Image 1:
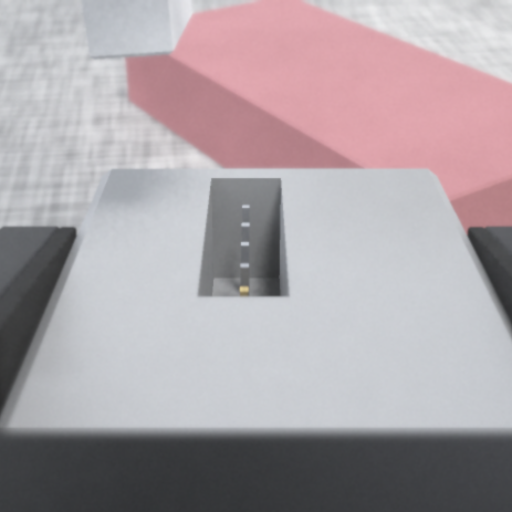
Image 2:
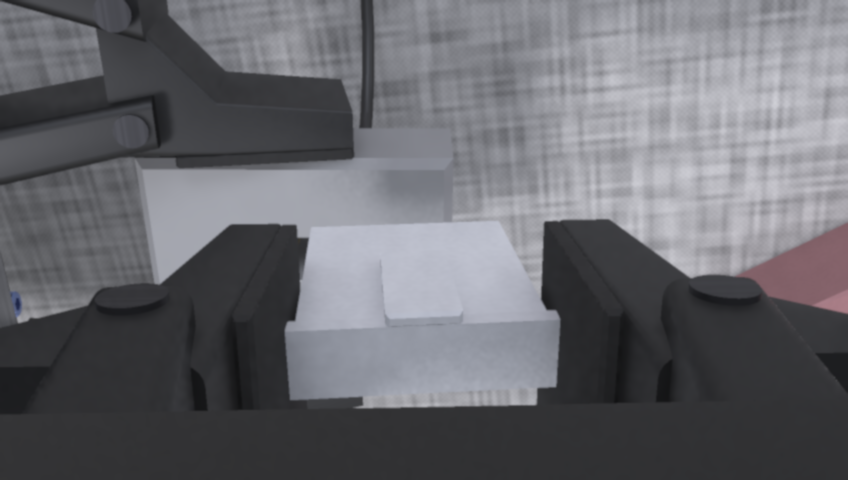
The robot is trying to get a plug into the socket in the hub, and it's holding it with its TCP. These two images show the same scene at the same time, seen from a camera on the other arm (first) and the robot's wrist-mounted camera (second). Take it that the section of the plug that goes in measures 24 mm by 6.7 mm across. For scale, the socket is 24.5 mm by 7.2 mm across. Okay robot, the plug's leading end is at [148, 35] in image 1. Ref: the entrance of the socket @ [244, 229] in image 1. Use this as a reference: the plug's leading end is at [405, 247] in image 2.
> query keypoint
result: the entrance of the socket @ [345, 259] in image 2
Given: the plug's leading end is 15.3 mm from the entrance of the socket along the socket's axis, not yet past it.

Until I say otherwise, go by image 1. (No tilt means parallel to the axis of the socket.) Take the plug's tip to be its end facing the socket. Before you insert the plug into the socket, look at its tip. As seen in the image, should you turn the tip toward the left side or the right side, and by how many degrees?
The left side, 3 degrees
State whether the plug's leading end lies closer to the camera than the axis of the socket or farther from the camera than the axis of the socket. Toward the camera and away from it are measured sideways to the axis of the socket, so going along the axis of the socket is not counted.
farther
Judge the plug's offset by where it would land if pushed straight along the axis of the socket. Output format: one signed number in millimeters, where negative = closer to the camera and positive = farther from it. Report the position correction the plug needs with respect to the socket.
-10.3
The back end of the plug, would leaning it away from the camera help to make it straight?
No
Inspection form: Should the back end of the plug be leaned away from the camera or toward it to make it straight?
The back end should be leaned 5° toward the camera.
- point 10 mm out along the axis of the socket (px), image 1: [244, 123]
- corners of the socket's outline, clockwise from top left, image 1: [211, 178], [281, 178], [289, 296], [197, 296]
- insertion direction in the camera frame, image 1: [0.00, 0.88, 0.47]
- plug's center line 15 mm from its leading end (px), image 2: [414, 295]
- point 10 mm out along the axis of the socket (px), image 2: [338, 289]
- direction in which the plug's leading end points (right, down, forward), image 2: [-0.08, -0.35, 0.94]
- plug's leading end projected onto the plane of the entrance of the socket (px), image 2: [407, 204]
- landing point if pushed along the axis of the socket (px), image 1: [157, 188]
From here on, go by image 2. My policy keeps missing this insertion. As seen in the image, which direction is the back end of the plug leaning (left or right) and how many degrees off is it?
Right, 4 degrees
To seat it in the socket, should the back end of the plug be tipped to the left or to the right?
left
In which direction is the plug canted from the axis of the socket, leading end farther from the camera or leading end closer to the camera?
farther
